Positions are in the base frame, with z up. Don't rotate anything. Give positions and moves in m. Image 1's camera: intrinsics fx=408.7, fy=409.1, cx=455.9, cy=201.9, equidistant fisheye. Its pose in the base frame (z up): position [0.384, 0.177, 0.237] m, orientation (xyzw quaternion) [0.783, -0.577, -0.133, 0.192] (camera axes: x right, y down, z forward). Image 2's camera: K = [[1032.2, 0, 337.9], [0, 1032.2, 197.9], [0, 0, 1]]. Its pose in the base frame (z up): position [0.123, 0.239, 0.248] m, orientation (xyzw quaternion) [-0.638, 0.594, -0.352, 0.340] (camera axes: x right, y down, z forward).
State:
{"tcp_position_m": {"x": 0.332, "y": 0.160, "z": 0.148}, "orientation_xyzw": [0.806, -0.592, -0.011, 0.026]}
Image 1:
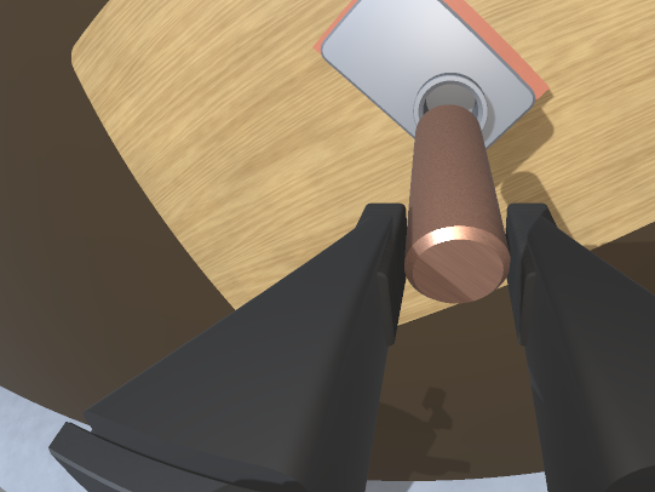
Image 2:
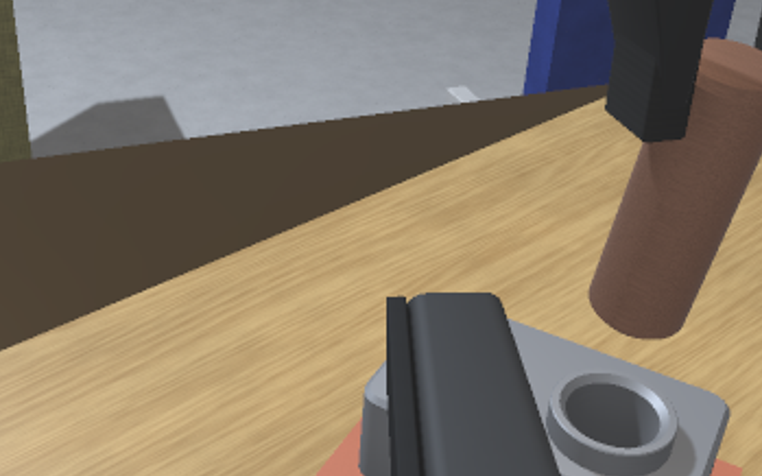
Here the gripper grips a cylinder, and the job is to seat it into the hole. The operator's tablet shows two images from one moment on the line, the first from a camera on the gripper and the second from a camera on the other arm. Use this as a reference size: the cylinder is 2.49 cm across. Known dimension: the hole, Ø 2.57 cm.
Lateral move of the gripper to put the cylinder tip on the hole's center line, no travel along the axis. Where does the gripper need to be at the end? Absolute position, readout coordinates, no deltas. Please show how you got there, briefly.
Now at {"x": 0.332, "y": 0.160, "z": 0.148}
Move by {"x": 0.000, "y": -0.001, "z": 0.000}
x: 0.332 + 0.000 = 0.332
y: 0.160 - 0.001 = 0.159
z: 0.148 + 0.000 = 0.148
Answer: {"x": 0.332, "y": 0.159, "z": 0.148}
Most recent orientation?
[0.806, -0.592, -0.011, 0.026]
